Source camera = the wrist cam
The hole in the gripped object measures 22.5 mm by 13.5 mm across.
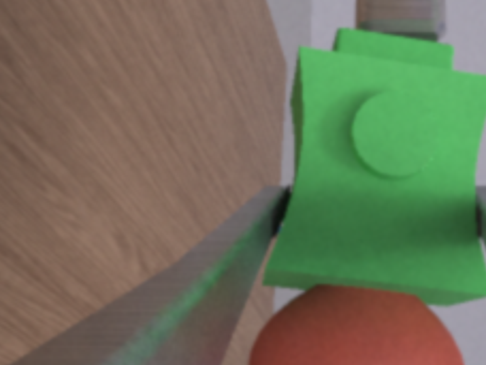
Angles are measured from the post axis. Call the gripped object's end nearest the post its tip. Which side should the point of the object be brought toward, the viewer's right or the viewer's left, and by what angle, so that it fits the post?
The viewer's left, 6°

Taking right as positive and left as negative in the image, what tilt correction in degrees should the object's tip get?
-6°

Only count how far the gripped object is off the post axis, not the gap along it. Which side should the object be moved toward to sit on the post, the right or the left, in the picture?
right

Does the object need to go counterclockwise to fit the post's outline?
Yes

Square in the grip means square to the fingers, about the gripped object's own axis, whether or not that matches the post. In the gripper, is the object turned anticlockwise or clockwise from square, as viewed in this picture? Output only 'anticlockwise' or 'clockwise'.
clockwise

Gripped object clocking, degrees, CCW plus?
-10°
